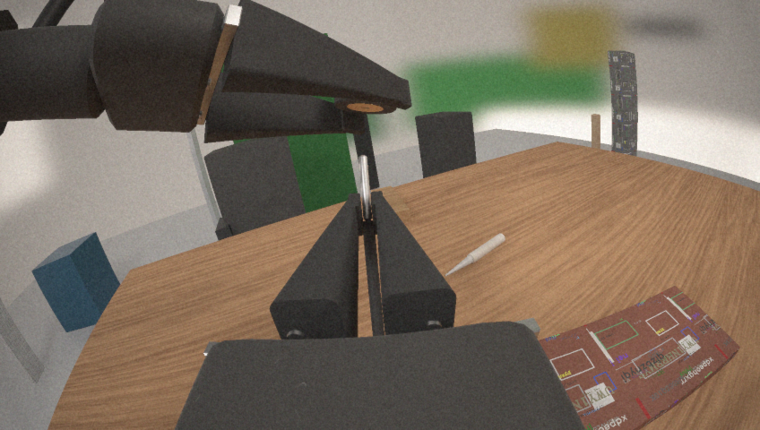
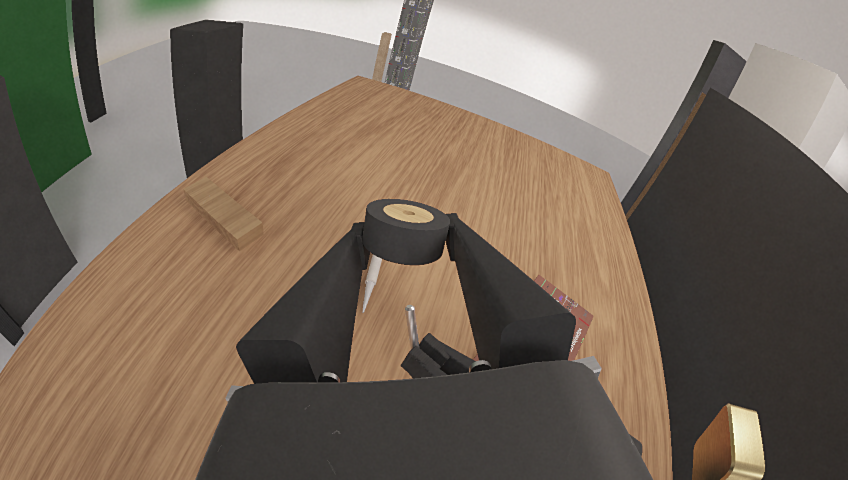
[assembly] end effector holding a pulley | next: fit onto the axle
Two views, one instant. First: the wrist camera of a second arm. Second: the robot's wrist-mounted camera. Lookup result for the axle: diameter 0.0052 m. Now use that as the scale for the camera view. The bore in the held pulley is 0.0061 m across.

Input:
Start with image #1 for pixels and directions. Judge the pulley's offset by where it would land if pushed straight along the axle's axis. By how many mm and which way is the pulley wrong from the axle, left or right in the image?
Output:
4 mm right
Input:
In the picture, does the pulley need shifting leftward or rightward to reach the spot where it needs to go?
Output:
It needs shifting leftward.
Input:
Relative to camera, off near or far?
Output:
Far
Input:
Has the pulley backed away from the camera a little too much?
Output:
Yes
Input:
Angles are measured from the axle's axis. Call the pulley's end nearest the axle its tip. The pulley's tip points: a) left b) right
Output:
a
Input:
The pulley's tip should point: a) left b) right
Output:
b
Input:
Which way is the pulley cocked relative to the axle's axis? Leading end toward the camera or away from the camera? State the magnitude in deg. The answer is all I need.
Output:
Away, 12.6 degrees
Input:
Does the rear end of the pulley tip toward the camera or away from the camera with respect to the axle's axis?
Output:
Toward
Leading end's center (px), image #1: [365, 107]
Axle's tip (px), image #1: [362, 155]
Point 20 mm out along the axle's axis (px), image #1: [360, 125]
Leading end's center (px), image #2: [402, 246]
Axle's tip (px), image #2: [409, 306]
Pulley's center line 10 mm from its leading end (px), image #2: [405, 227]
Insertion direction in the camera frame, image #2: [0.08, 0.91, 0.40]
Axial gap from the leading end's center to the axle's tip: 33 mm
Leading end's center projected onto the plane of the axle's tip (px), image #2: [409, 301]
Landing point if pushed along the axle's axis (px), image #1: [369, 156]
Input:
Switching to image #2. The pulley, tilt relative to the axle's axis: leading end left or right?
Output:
Left
